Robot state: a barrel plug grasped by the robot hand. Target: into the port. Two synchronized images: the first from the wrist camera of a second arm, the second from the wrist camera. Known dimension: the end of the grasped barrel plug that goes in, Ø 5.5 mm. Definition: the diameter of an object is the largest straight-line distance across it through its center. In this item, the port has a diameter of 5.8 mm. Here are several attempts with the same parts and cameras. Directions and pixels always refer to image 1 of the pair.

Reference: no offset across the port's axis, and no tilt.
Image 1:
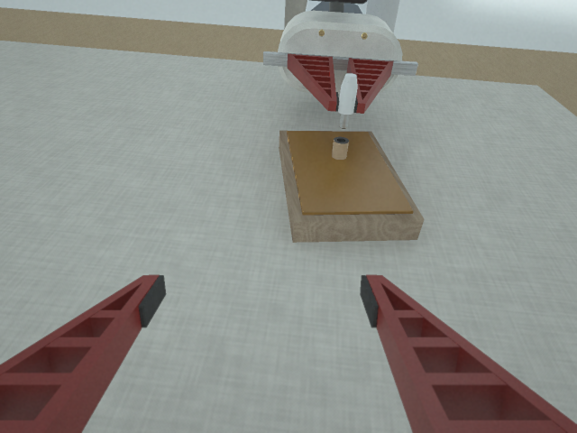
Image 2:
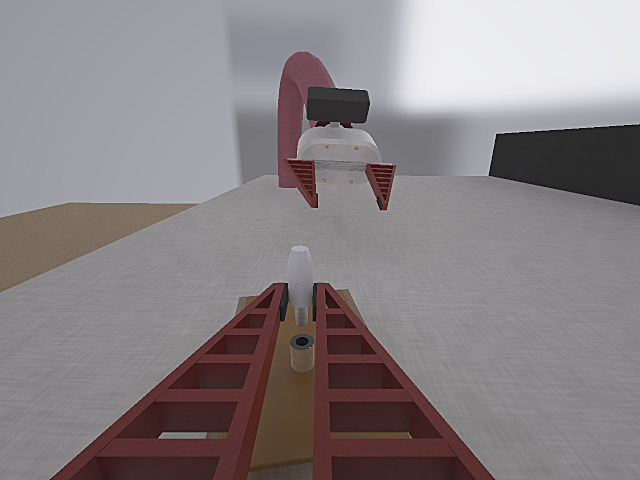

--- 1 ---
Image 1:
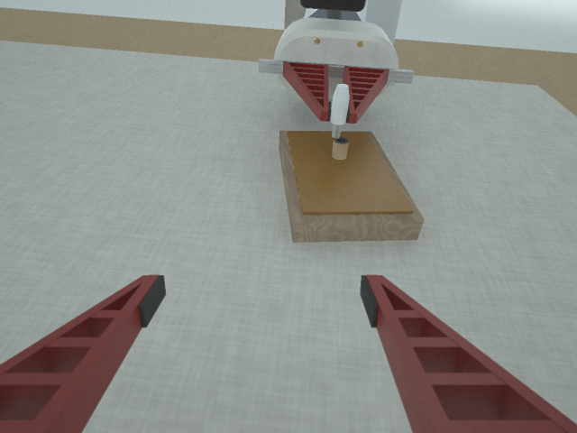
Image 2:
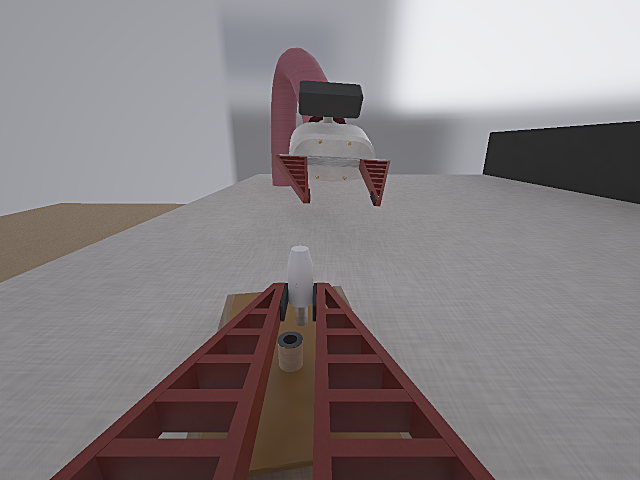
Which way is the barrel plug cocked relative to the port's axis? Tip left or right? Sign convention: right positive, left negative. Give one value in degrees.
0.0

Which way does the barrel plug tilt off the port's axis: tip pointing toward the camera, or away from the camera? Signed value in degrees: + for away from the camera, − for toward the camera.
0.0

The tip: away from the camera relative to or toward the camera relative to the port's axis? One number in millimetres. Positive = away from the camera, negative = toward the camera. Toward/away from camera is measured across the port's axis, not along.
-5.4

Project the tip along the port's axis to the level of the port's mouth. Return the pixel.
(334, 143)

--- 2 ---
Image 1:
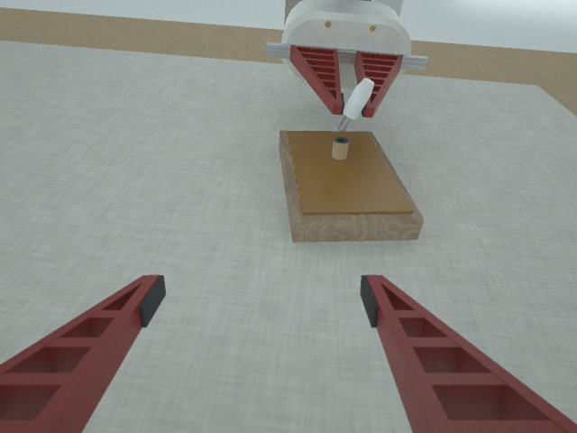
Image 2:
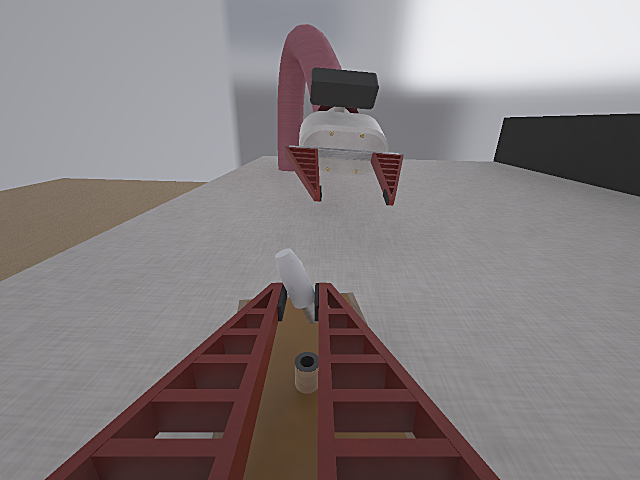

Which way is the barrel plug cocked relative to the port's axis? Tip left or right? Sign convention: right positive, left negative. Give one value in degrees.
-21.4

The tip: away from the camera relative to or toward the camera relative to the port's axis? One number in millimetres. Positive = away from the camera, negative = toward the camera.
-10.6

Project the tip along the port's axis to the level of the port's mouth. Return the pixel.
(338, 147)

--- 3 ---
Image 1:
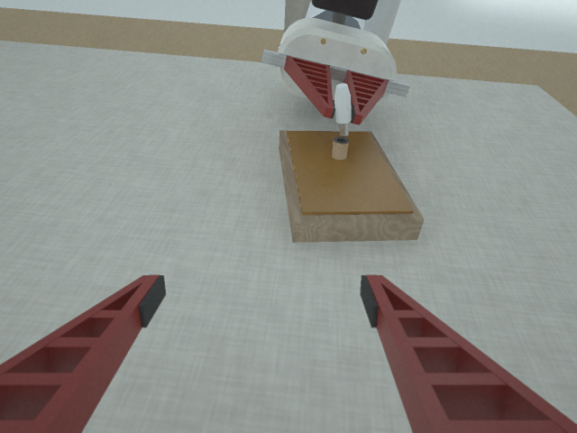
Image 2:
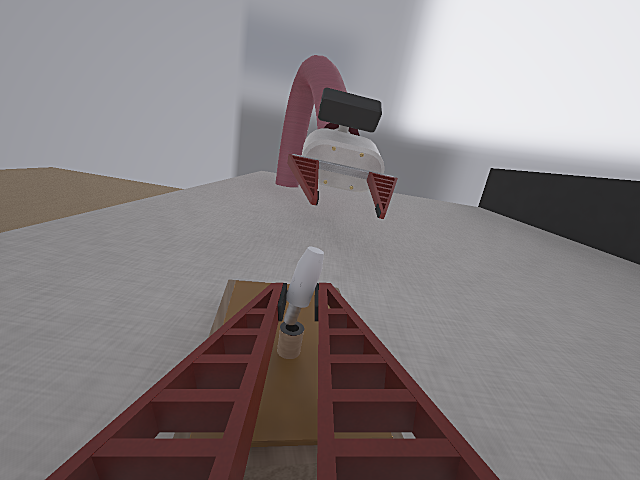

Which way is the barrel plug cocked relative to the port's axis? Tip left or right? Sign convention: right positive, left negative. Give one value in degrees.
10.2

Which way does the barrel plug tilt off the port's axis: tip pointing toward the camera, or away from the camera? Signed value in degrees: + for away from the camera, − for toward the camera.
2.8

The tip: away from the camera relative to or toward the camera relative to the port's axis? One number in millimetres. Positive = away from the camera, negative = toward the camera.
1.3

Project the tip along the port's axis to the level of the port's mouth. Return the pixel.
(343, 139)

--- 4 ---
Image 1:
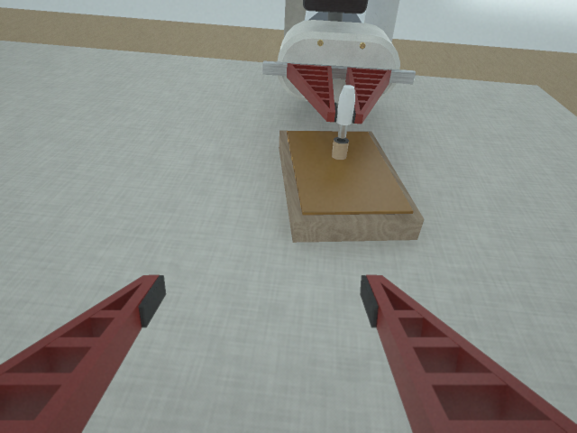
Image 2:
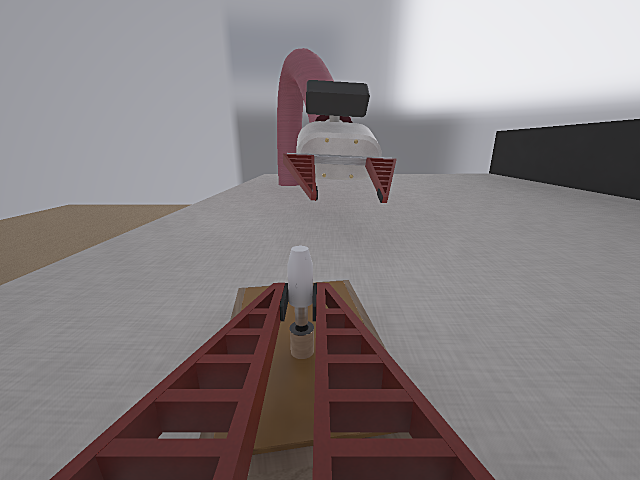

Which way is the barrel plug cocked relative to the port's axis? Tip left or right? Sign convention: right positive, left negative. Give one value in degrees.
0.4

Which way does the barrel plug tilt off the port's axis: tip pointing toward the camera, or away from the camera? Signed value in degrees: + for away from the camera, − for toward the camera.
-0.1

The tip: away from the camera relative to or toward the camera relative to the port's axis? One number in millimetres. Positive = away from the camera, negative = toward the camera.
0.0

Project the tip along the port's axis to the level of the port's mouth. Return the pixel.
(341, 140)
